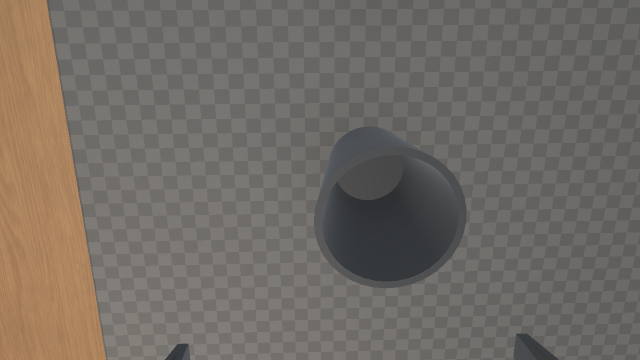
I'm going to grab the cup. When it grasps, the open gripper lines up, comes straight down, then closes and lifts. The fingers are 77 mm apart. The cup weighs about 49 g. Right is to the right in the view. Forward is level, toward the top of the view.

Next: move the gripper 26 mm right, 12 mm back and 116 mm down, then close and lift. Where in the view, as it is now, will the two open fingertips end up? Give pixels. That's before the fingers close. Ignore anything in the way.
[302, 211] and [470, 207]

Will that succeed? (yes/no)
yes
